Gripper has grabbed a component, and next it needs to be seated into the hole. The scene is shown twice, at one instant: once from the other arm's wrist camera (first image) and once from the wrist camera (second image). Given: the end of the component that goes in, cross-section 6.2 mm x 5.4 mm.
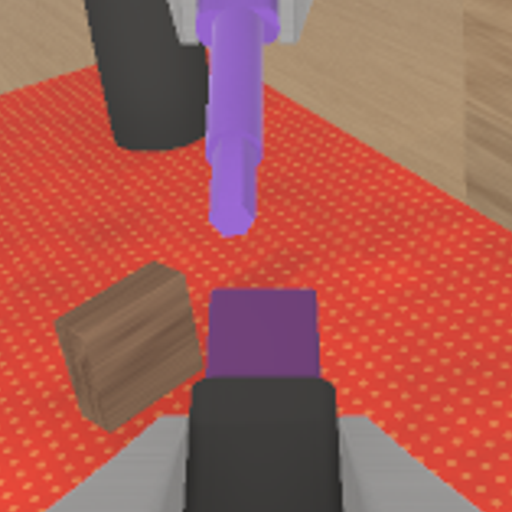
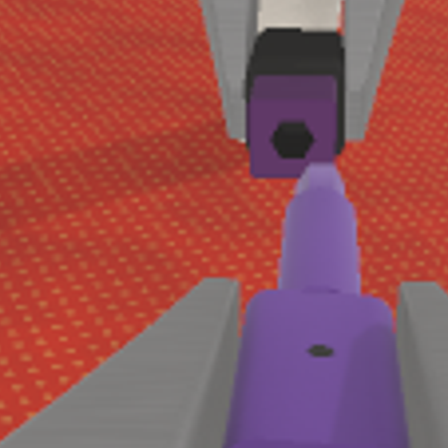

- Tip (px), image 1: [232, 220]
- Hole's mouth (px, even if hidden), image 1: [263, 323]
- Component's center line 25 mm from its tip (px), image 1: [235, 113]
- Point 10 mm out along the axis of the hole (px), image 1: [263, 269]
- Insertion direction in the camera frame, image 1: [0.00, 0.73, -0.68]
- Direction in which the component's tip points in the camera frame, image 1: [0.00, 0.75, -0.66]
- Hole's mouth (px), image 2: [292, 139]
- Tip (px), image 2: [320, 184]
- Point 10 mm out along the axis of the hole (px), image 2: [290, 159]
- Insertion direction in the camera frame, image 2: [0.01, -0.36, 0.93]
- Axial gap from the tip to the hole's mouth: 20.5 mm
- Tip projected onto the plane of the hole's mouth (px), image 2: [321, 142]
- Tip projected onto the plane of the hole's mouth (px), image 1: [228, 324]
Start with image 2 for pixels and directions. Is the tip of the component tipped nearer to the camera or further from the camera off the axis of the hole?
Further
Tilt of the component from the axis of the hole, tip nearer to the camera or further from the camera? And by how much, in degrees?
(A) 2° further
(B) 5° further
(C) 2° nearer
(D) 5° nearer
A
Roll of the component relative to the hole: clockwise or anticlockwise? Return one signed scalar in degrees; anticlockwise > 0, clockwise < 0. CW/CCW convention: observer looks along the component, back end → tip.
-4
